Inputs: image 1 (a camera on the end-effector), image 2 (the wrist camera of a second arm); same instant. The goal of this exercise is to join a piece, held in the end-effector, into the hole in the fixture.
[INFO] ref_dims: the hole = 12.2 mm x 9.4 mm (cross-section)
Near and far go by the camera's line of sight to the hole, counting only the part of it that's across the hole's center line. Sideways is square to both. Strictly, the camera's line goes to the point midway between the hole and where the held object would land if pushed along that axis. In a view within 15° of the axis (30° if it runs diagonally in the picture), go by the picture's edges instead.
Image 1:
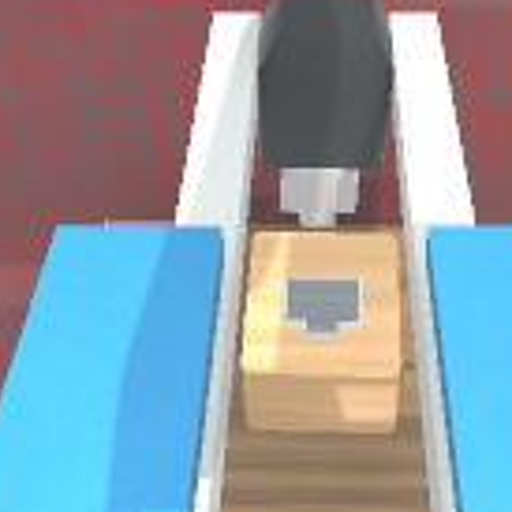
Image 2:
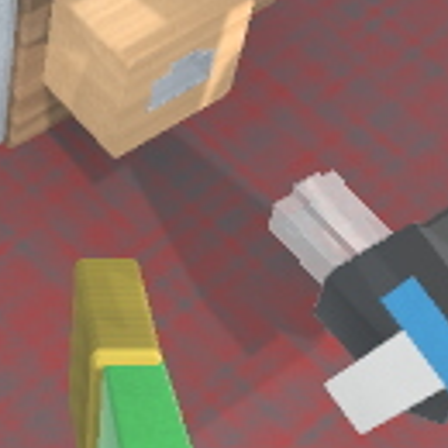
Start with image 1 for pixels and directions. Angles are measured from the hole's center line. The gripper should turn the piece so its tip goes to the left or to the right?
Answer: So the tip goes to the right.
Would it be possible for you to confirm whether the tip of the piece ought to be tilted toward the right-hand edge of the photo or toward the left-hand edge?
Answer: It ought to be tilted toward the right-hand edge.
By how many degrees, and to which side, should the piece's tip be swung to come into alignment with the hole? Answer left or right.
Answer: 2 degrees, right
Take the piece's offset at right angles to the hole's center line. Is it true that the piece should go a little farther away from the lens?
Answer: No
